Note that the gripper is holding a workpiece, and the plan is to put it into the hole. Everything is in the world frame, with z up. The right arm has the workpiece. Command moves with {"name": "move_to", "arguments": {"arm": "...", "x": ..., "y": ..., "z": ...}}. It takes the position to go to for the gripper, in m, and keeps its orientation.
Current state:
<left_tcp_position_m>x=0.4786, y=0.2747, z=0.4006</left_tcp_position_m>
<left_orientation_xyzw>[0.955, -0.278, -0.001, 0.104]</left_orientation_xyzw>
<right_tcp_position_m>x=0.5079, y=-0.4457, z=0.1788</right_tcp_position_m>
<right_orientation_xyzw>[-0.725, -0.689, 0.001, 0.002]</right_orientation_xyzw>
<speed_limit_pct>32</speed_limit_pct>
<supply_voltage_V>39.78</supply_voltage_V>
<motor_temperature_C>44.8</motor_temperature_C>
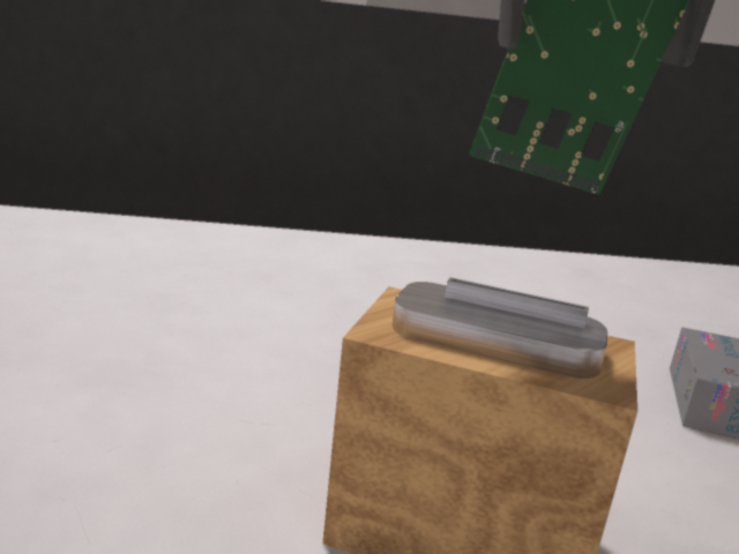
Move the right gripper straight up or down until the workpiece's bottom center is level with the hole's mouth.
{"name": "move_to", "arguments": {"arm": "right", "x": 0.5079, "y": -0.4457, "z": 0.1382}}
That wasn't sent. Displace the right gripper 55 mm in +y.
{"name": "move_to", "arguments": {"arm": "right", "x": 0.5079, "y": -0.3907, "z": 0.1788}}
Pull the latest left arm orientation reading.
[0.955, -0.278, -0.001, 0.104]
